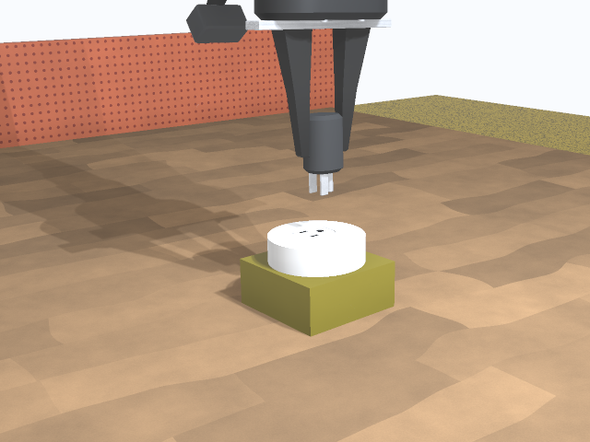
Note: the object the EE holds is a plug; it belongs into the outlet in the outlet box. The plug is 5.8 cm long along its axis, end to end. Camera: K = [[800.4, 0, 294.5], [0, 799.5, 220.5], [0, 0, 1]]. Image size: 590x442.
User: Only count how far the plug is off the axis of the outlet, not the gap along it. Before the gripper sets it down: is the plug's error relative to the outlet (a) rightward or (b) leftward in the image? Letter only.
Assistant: a

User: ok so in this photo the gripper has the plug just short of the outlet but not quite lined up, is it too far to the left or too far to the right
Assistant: too far to the right

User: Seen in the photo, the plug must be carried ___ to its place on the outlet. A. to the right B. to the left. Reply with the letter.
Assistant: B
